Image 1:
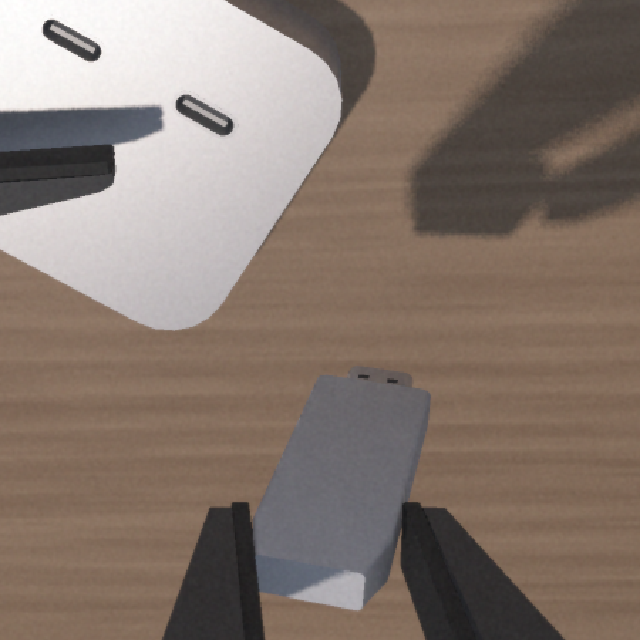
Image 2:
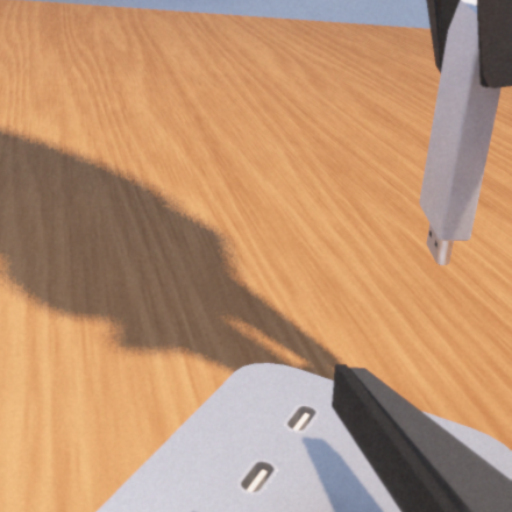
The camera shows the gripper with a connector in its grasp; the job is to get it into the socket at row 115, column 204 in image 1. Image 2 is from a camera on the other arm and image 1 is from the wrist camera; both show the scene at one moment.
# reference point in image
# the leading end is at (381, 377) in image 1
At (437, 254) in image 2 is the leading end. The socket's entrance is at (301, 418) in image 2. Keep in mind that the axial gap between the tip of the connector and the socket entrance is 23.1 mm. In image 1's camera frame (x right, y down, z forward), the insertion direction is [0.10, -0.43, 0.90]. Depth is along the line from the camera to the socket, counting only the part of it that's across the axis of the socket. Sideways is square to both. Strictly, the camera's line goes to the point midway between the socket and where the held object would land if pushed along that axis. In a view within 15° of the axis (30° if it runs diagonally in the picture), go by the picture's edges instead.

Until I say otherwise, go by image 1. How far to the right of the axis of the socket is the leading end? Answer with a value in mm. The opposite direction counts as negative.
+25.3
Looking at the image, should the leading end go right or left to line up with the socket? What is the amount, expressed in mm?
25.3 mm left
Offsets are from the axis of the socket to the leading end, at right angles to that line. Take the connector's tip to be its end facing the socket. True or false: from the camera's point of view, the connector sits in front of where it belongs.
False
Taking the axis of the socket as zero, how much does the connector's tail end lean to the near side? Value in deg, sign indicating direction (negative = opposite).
+6
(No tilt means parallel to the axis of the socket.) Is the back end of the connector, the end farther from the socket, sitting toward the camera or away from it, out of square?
Toward the camera
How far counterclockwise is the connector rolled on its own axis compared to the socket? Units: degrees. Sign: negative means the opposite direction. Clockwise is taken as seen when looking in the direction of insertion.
+29
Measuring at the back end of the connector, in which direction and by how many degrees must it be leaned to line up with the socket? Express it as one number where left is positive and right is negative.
-11°
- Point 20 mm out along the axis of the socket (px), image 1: (191, 171)
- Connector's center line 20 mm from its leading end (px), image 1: (355, 449)
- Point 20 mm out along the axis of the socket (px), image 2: (320, 313)
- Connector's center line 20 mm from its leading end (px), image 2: (455, 159)
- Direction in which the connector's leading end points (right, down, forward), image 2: [0.05, 0.88, 0.48]
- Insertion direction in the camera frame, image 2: [-0.07, 0.95, 0.31]
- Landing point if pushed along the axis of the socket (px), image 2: (413, 362)
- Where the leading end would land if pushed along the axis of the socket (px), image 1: (375, 293)
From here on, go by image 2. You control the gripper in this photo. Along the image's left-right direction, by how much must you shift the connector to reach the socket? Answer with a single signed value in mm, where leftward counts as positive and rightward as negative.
+16.8 mm
